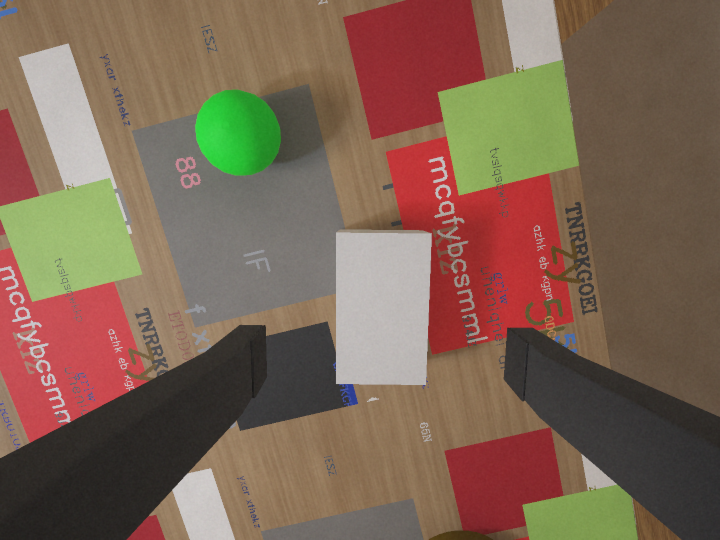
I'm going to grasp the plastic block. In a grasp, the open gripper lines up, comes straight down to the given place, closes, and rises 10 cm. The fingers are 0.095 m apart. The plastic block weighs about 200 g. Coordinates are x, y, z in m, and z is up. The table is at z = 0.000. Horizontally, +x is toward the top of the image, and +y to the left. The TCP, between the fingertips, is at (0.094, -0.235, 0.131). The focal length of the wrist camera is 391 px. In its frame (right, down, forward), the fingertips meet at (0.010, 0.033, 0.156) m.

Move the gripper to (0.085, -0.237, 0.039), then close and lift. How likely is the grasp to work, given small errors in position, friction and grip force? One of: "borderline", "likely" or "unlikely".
borderline
